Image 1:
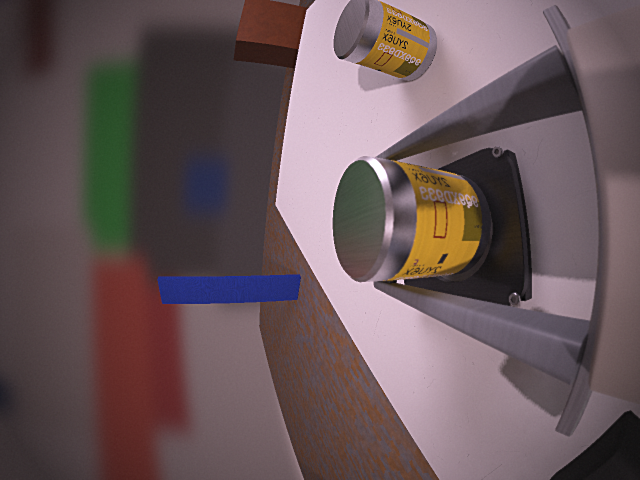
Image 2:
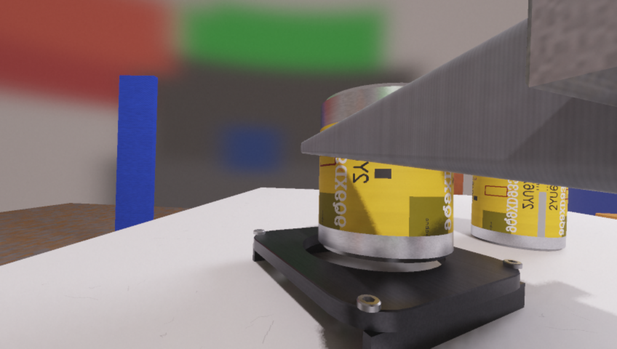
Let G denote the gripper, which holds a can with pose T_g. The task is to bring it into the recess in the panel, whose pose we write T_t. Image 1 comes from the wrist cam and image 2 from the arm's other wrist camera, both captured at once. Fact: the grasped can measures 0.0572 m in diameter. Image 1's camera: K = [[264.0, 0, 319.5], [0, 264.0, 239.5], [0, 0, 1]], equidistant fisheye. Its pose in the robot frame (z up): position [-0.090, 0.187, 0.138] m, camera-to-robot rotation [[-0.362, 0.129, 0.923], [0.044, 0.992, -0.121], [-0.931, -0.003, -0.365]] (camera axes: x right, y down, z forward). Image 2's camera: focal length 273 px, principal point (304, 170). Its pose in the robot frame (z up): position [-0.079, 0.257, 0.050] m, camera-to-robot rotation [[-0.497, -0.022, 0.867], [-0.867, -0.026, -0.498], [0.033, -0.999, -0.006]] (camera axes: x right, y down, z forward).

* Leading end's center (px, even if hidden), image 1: (453, 224)
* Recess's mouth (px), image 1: (448, 229)
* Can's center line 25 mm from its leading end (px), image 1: (421, 222)
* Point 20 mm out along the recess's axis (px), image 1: (425, 228)
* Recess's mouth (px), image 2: (369, 246)
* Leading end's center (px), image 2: (381, 245)
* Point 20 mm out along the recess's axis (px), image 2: (371, 203)
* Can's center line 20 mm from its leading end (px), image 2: (381, 201)
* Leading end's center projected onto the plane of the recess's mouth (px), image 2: (381, 248)
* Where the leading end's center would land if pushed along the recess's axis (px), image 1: (454, 224)

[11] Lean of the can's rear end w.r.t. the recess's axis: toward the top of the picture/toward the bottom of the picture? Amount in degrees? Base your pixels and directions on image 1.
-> 0°

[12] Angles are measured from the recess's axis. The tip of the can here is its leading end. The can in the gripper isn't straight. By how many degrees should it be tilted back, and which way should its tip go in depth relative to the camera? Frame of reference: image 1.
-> 3°, tip away from the camera

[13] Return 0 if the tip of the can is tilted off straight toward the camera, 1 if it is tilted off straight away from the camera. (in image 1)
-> 0

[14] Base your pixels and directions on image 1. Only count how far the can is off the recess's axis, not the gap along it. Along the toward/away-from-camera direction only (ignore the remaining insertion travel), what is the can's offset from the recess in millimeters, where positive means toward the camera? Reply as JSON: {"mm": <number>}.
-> {"mm": 4.6}

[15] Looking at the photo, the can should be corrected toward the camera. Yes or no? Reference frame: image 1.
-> No

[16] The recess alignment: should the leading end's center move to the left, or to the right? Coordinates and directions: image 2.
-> Left

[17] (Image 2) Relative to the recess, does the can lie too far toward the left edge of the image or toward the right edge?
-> It lies too far toward the right edge.
